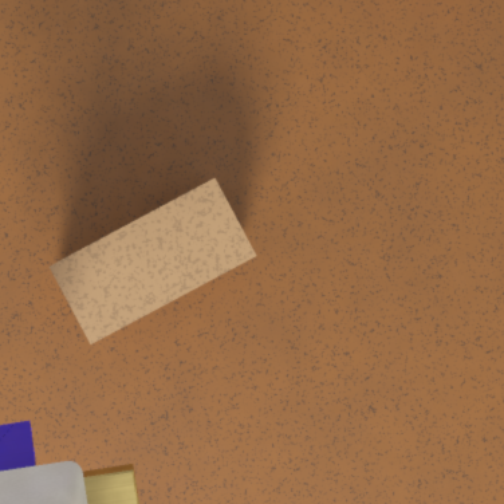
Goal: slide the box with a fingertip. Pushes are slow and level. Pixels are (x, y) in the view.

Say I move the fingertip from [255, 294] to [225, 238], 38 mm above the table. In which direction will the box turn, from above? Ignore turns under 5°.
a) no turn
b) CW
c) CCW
c
